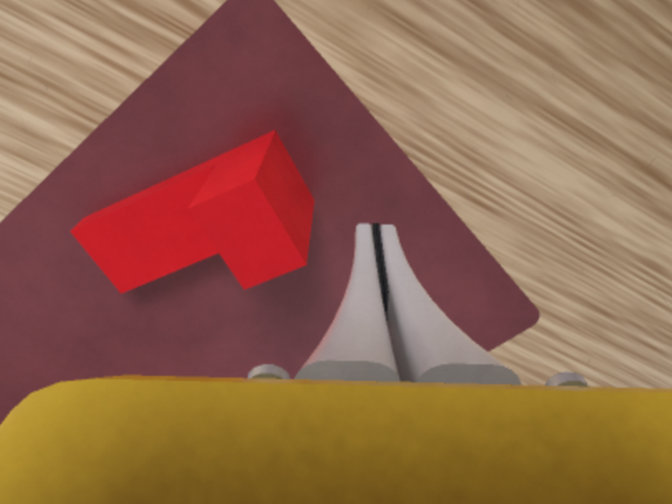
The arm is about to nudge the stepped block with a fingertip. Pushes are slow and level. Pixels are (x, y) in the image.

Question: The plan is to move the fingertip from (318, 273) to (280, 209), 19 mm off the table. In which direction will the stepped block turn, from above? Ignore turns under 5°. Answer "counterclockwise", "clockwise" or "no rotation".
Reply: counterclockwise
